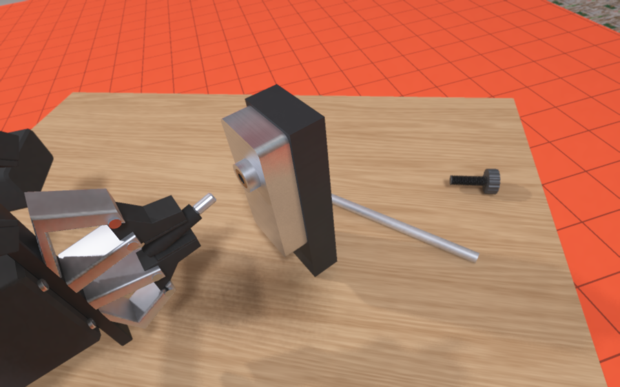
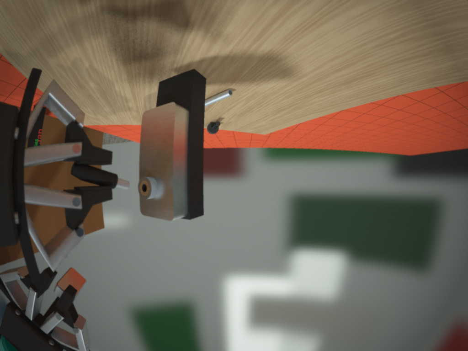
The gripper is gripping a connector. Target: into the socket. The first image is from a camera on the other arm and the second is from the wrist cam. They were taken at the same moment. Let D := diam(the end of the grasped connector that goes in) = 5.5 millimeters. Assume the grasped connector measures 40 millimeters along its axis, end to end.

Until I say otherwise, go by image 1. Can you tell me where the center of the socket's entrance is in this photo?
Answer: (241, 178)
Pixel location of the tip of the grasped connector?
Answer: (213, 196)
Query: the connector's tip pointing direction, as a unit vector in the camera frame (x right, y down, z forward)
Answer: [0.73, -0.66, 0.18]
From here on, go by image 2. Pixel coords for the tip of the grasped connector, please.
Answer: (128, 185)
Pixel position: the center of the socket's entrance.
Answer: (144, 188)
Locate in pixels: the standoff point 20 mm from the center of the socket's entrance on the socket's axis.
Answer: (121, 189)
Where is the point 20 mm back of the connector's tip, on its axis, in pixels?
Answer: (102, 177)
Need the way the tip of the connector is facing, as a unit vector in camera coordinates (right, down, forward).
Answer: [0.41, 0.24, 0.88]
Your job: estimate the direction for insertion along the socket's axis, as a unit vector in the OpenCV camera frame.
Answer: [0.39, 0.00, 0.92]
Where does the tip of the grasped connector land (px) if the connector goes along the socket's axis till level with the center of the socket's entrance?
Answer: (145, 184)
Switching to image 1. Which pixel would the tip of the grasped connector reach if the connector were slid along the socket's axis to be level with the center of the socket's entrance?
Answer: (241, 180)
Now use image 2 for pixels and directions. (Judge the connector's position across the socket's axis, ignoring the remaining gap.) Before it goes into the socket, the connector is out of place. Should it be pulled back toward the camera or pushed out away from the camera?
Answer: Pushed out
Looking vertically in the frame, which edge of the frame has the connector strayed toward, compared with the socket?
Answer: The top edge
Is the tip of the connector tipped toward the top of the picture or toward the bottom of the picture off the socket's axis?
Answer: down
